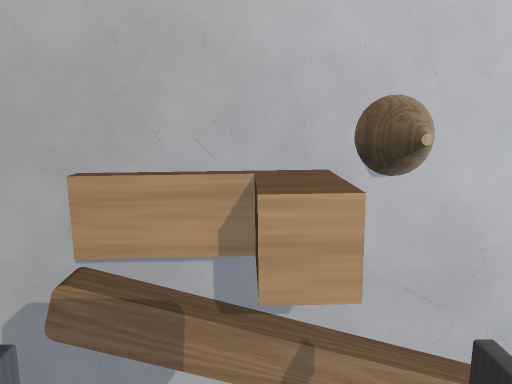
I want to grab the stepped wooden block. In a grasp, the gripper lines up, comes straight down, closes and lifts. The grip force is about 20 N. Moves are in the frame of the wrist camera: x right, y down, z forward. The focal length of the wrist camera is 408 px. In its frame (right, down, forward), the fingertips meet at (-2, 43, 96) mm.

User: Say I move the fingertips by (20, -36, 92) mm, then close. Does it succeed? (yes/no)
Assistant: yes

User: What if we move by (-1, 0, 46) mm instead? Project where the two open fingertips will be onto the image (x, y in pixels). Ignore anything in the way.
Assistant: (94, 315) and (397, 312)

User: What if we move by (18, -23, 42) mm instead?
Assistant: (145, 251) and (456, 249)

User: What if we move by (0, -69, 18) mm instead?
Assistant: (57, 98) and (436, 99)

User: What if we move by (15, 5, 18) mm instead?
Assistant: (111, 364) and (489, 360)

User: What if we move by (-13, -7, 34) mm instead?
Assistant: (41, 303) and (374, 301)
